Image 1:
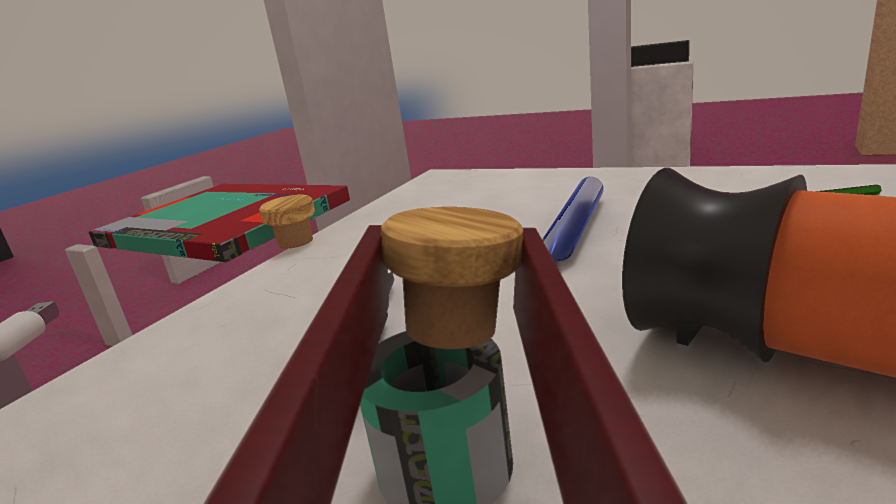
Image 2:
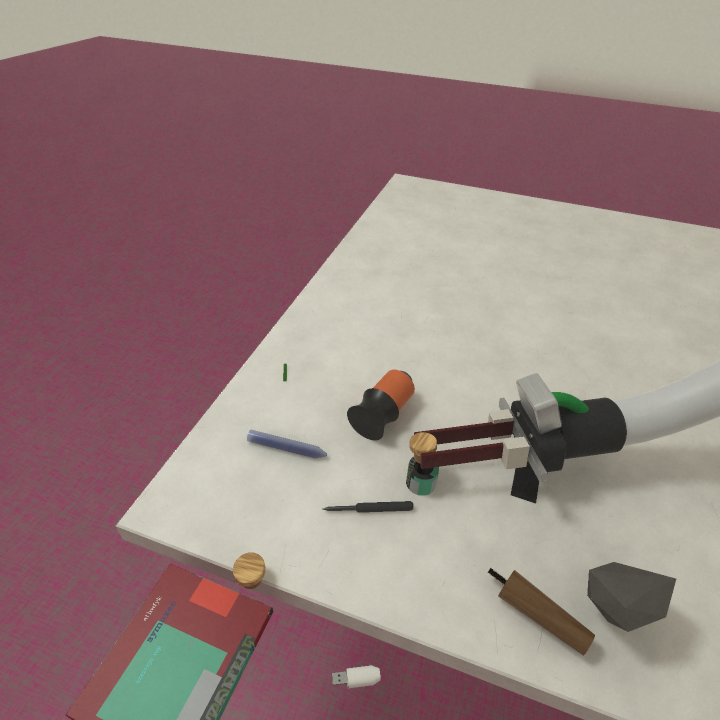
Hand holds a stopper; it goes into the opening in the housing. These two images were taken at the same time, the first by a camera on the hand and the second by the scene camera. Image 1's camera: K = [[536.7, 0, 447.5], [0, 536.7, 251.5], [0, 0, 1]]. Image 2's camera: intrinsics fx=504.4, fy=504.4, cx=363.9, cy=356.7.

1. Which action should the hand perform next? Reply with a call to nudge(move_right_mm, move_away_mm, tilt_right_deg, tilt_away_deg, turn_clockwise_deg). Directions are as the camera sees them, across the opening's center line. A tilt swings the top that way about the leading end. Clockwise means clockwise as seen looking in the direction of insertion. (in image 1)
nudge(-6.1, 0.4, -9, -3, 0)
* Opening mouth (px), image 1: [427, 362]
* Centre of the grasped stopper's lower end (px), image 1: [450, 327]
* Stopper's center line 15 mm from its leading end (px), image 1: [451, 260]
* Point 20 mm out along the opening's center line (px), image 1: [413, 280]
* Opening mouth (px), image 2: [423, 466]
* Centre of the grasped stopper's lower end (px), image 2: [423, 457]
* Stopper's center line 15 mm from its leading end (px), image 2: [423, 447]
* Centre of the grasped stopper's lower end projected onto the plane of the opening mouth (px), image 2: [422, 462]
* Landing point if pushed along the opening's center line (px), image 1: [455, 359]

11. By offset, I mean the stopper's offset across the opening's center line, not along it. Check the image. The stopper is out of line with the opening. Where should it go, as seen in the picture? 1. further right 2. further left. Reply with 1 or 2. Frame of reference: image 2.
1

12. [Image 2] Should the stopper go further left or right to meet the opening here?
right

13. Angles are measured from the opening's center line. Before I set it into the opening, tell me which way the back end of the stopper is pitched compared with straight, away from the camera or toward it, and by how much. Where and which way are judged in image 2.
Away from the camera by 6°
